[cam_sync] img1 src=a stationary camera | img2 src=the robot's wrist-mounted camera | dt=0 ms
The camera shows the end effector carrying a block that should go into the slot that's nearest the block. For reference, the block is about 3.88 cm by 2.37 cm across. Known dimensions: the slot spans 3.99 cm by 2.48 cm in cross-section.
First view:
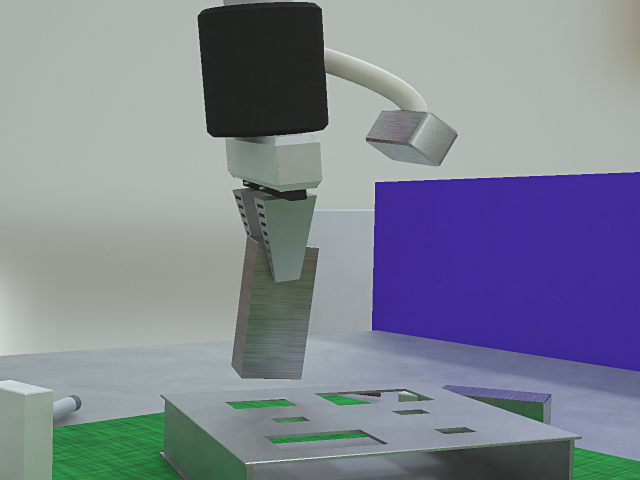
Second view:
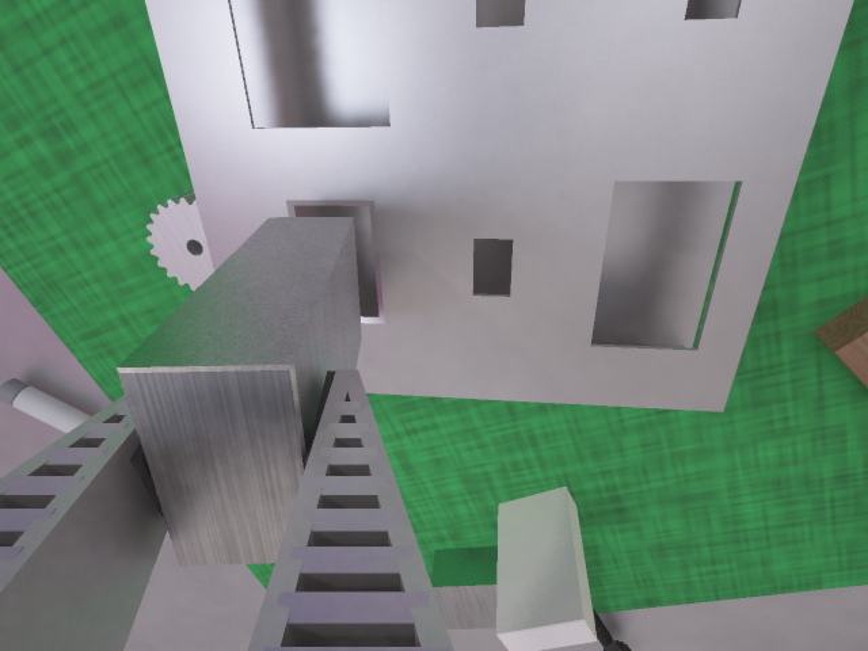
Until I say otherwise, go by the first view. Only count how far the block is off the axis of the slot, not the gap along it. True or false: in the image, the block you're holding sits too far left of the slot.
False

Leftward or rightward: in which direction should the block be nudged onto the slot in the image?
Leftward

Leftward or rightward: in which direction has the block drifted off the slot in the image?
Rightward

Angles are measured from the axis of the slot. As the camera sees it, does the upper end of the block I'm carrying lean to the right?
Yes

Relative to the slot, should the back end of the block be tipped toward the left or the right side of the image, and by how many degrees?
Toward the left side, 6 degrees

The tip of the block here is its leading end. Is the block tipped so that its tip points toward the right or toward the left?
Its tip points toward the left.

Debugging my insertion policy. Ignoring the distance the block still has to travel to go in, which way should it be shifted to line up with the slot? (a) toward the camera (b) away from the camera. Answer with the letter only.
a

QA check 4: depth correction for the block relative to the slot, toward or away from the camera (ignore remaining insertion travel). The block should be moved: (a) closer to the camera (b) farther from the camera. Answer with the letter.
a

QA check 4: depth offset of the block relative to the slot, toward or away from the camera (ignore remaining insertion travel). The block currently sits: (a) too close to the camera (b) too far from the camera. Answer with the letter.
b

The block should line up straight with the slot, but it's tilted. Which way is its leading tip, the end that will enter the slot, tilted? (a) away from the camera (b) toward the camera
a

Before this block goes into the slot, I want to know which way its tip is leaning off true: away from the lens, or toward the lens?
Away from the lens

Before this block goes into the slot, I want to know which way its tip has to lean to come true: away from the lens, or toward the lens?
Toward the lens
